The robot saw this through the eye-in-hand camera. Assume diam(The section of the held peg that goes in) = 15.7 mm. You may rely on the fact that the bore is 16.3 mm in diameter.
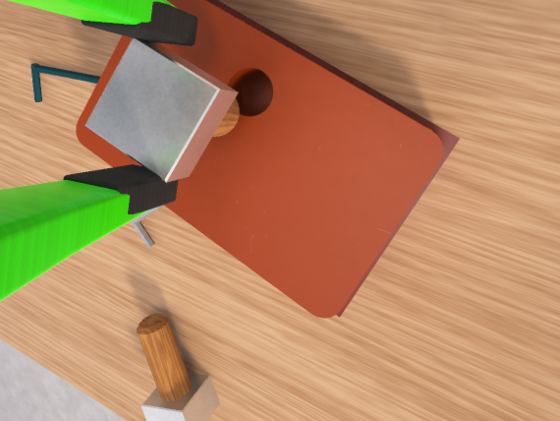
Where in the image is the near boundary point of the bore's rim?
(273, 93)
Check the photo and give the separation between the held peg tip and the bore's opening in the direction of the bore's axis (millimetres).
10 mm
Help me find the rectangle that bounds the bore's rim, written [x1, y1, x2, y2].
[226, 67, 273, 116]
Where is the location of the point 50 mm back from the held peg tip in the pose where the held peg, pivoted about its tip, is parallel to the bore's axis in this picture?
(145, 110)
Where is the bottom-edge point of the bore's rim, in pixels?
(247, 116)
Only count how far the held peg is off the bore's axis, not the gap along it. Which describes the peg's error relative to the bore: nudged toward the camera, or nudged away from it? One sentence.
It's nudged away from the camera.
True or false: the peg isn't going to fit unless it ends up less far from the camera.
True
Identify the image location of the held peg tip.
(217, 111)
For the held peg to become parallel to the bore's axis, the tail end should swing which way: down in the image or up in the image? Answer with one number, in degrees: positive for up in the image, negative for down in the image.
-1
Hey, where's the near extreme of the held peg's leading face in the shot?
(234, 113)
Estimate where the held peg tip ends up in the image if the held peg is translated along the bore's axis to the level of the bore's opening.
(227, 112)
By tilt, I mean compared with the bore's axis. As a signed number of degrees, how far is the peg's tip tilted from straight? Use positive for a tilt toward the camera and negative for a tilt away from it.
-3°
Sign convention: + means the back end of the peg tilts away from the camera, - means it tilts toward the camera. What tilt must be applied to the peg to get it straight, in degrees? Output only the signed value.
+3
